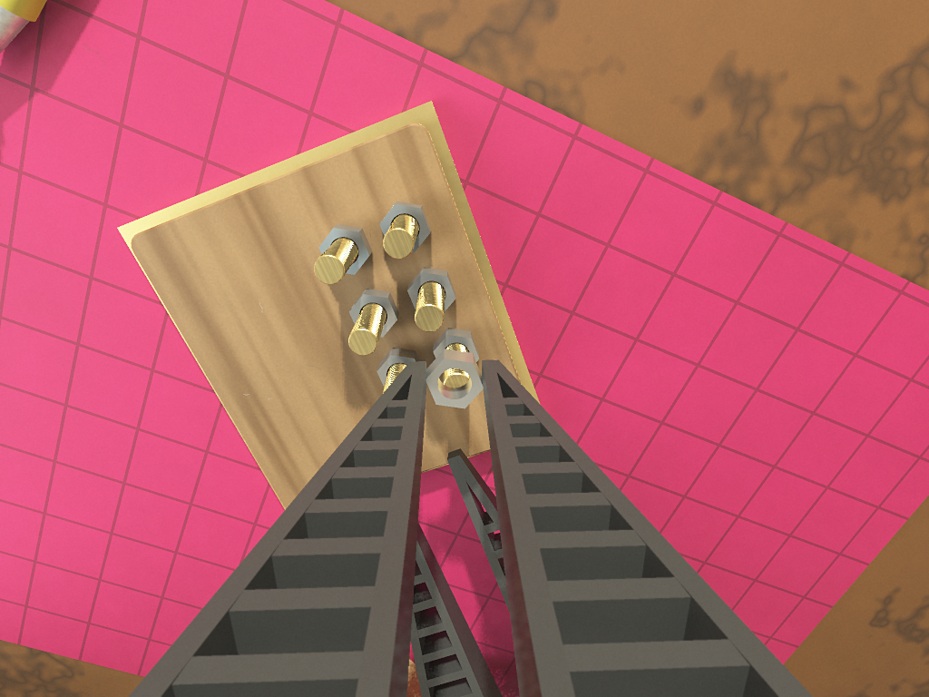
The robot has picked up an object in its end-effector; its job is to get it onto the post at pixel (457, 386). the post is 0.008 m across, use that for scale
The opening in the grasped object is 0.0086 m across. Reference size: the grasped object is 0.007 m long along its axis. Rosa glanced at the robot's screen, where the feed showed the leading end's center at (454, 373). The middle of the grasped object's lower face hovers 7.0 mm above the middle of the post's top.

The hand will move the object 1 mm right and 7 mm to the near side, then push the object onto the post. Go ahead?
No. That move goes the wrong way. Move the object 1 mm right and 7 mm to the far side. Then push it straight on.
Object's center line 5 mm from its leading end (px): (454, 381)
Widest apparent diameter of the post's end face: 28 px
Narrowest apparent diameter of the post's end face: 25 px
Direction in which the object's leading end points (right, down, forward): [-0.02, -0.37, 0.93]
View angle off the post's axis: 25.3 degrees
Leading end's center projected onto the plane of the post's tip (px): (454, 362)
